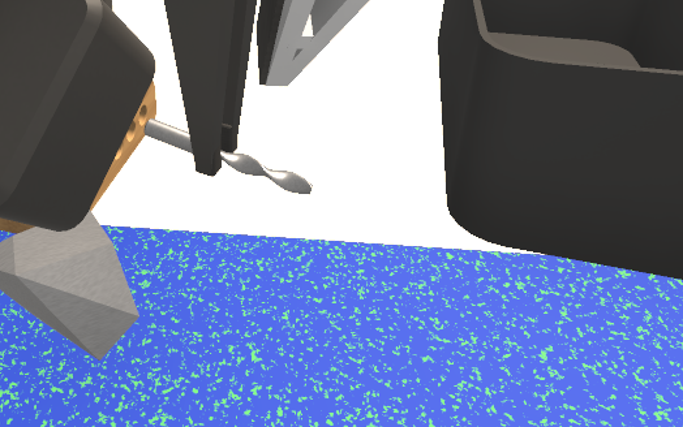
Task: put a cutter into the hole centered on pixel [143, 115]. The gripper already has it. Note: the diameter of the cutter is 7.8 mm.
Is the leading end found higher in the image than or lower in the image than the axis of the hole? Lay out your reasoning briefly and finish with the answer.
Leading end at (147, 126), hole at (143, 115)
Gap along the axis ≈ 5.4 mm
Pushed straight in, it lands at (135, 124)
Its miss has a component of 10.4 px down in the image
Scale that way ≈ 2.31 px/mm
Offset = 10.4 / 2.31 = 4.5 mm
=> lower
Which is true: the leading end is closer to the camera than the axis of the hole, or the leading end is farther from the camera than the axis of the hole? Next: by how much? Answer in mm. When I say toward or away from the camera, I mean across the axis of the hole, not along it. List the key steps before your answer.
Leading end at (147, 126), hole at (143, 115)
Gap along the axis ≈ 5.4 mm
Pushed straight in, it lands at (135, 124)
Its miss has a component of 5.9 px closer to the camera
Scale that way ≈ 0.85 px/mm
Offset = 5.9 / 0.85 = 6.9 mm
=> closer, 6.9 mm
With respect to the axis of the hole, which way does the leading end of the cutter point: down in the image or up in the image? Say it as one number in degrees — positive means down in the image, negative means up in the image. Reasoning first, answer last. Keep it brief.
Leading end at (147, 126)
50 mm back along its center line: (258, 169)
If it were straight, that would be at (263, 144)
The difference has a component of 25.5 px down in the image
At about 2.53 px/mm, that's 25.5 / 2.53 = 10.1 mm
Its back end leans asin(10.1 / 50) = 12° that way, so its leading end points up in the image
=> -12
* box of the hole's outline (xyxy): [139, 105, 146, 124]
